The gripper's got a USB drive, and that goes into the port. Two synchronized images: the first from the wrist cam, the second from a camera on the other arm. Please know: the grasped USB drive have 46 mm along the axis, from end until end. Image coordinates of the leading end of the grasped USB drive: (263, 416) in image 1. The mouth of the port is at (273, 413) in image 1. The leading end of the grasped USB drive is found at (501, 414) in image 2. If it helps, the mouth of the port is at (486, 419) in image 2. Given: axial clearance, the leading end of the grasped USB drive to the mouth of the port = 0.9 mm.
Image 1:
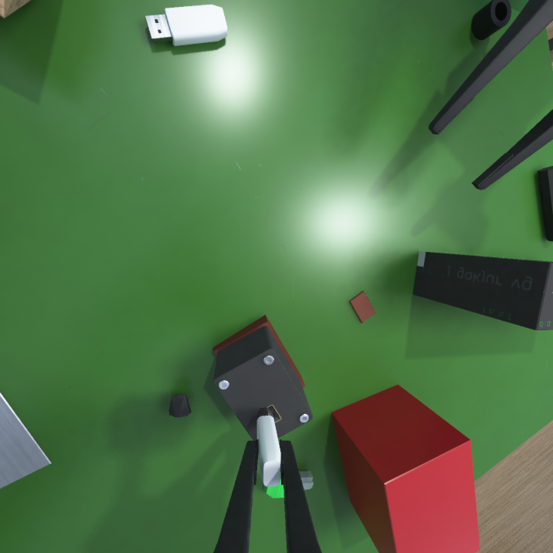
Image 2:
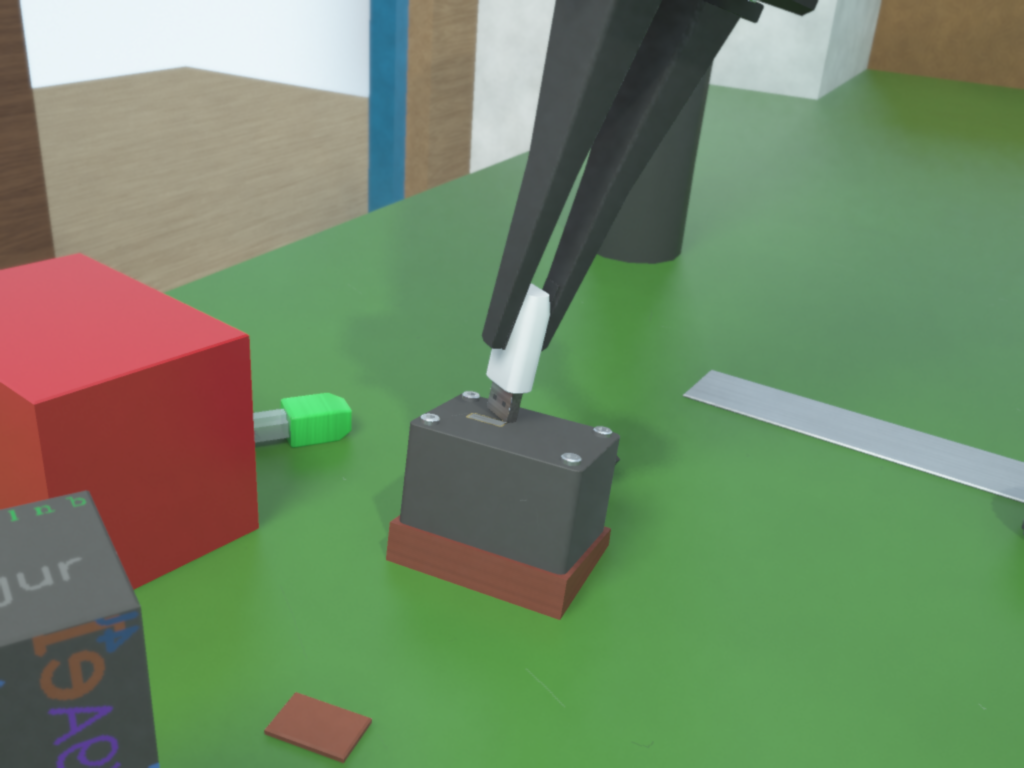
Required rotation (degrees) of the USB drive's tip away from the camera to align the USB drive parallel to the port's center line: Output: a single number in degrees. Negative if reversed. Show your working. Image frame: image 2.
Tip at (501, 414)
30 mm back along its center line: (519, 334)
If it were straight, that would be at (512, 330)
The difference has a component of 2.3 px closer to the camera
At about 0.76 px/mm, that's 2.3 / 0.76 = 3.0 mm
Its rear end leans asin(3.0 / 30) = 6° that way, so its tip points farther from the camera
Answer: -6

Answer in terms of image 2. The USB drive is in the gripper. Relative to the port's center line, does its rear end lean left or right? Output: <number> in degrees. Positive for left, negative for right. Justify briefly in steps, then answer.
Tip at (501, 414)
30 mm back along its center line: (519, 334)
If it were straight, that would be at (512, 330)
The difference has a component of 7.3 px right
At about 3.02 px/mm, that's 7.3 / 3.02 = 2.4 mm
Its rear end leans asin(2.4 / 30) = 5° that way, so its tip points left
Answer: -5

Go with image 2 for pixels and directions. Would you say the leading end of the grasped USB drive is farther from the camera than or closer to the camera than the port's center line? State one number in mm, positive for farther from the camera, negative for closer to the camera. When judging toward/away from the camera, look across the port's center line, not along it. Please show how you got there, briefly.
Image 2: tip at (501, 414), port at (486, 419)
Image 1: tip at (263, 416), port at (273, 413)
Let g be the gap along the axis, d the offset away from image 2's camera, and s the offset to the right in image 2
s ≈ 4.6 mm
In image 2 it looks 2.4 mm out along the axis: 0.94 g + 0.34 d = 2.4
In image 1 it looks -6.4 mm across the axis (right is positive): -0.75 d - 0.66 s = -6.4
Solving: g = 0.9 mm, d = 4.5 mm
Answer: 4.5

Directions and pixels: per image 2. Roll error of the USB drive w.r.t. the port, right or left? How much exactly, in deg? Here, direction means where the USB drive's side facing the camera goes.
Left, 29 degrees

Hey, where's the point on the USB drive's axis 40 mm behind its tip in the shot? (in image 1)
(270, 464)

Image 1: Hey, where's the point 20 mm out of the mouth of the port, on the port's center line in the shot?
(277, 438)

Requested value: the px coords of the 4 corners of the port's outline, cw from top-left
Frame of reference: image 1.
(265, 408), (272, 405), (280, 418), (274, 422)

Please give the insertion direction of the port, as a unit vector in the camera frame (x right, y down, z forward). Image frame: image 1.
[-0.13, -0.23, 0.96]

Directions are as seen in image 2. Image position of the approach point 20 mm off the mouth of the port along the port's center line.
(494, 363)

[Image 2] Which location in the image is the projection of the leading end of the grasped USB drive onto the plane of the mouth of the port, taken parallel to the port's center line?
(500, 417)

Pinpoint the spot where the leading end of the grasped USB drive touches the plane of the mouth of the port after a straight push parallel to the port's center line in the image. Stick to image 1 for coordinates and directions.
(263, 415)
